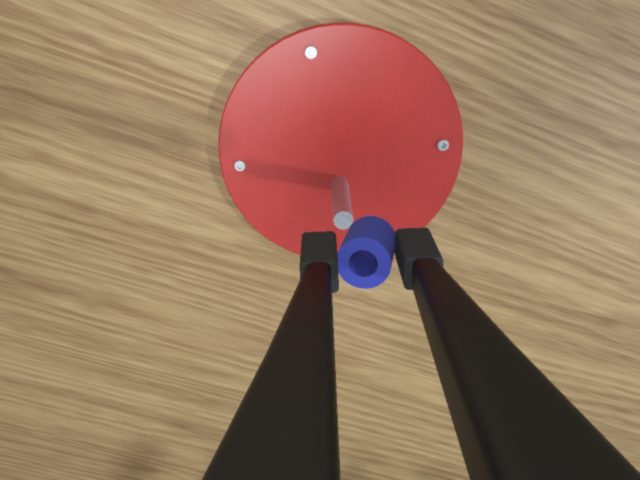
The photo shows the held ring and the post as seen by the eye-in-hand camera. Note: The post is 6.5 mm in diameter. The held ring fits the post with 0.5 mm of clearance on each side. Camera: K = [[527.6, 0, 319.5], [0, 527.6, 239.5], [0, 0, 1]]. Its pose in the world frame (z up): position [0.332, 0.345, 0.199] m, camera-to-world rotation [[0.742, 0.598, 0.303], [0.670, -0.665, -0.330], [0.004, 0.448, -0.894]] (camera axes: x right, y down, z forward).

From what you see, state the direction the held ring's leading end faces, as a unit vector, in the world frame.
[0.21, 0.08, -0.97]
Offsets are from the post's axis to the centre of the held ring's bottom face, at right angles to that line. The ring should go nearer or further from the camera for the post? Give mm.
Further, 3 mm.
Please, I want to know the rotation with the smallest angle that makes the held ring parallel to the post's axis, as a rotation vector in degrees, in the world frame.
[-5, 12, 0]
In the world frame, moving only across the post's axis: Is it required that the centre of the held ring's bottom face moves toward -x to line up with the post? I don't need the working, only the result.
Yes
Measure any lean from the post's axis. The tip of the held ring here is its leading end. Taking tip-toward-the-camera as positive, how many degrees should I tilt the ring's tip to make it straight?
7.0 degrees
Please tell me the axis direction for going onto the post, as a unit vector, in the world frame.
[0.00, 0.00, -1.00]
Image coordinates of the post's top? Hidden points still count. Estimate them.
(343, 220)
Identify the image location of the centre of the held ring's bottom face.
(371, 239)
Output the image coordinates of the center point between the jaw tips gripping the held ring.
(365, 244)
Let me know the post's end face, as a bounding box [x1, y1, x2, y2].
[333, 211, 353, 229]
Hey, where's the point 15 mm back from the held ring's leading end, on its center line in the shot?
(364, 259)
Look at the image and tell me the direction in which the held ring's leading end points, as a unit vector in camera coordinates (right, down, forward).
[0.21, -0.36, 0.91]
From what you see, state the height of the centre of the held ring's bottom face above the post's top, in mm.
22 mm
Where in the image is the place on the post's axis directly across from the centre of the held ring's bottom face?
(346, 250)
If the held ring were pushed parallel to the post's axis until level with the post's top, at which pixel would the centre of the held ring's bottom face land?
(365, 209)
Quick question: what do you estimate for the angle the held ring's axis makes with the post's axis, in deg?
13.2°
